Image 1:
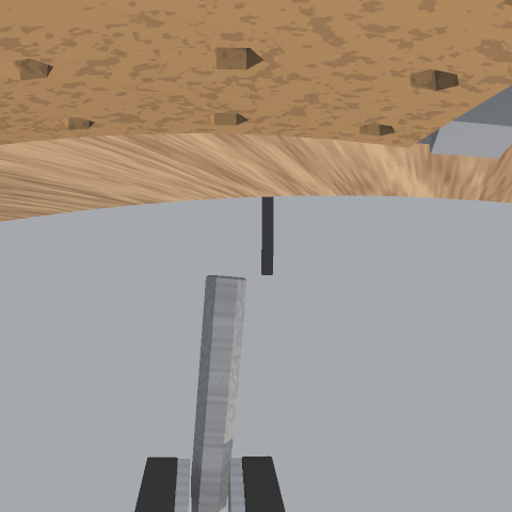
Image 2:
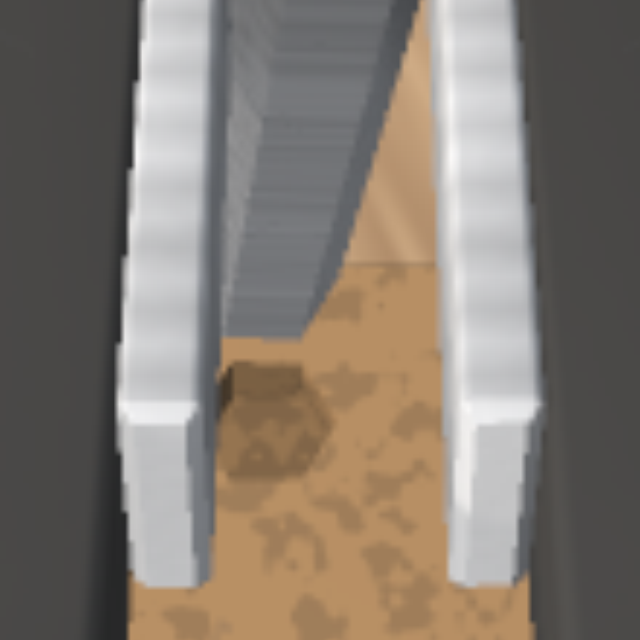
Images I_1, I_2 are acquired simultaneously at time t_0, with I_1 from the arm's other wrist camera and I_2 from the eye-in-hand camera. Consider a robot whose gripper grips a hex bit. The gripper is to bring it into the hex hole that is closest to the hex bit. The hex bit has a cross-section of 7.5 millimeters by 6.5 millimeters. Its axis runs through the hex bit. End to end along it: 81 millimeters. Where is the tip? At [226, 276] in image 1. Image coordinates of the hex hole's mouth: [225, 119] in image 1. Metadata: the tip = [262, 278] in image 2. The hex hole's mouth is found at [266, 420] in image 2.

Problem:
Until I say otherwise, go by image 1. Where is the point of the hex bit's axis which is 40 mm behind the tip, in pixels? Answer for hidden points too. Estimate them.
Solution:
[209, 483]
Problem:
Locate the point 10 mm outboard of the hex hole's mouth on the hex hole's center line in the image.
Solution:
[225, 170]
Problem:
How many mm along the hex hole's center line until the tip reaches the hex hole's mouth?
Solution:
30 mm
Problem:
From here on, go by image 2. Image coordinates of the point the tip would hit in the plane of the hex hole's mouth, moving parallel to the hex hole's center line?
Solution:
[261, 424]
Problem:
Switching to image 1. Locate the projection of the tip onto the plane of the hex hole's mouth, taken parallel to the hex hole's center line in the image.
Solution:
[227, 119]
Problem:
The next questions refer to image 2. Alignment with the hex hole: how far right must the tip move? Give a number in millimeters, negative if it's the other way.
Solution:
0
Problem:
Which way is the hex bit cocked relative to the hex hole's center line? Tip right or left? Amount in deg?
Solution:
Left, 3°
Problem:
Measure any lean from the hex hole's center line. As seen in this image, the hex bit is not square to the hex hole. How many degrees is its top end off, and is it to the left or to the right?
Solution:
3 degrees, to the right
